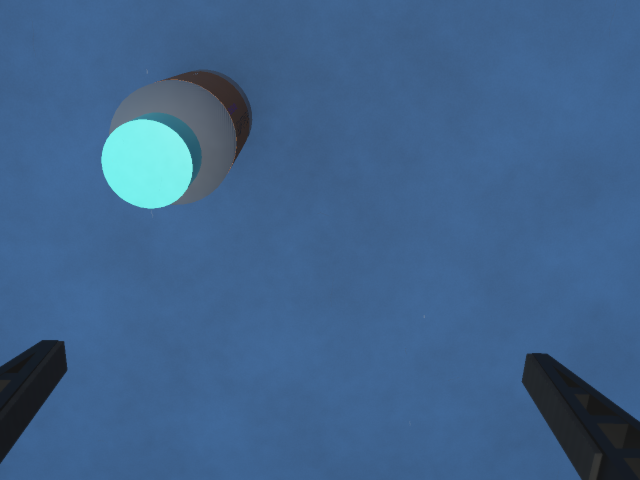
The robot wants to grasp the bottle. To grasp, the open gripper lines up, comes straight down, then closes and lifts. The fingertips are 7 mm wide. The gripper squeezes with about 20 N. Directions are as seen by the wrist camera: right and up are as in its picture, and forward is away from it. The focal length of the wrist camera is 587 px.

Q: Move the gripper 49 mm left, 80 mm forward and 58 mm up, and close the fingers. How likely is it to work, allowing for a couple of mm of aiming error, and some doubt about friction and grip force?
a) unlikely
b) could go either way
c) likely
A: c
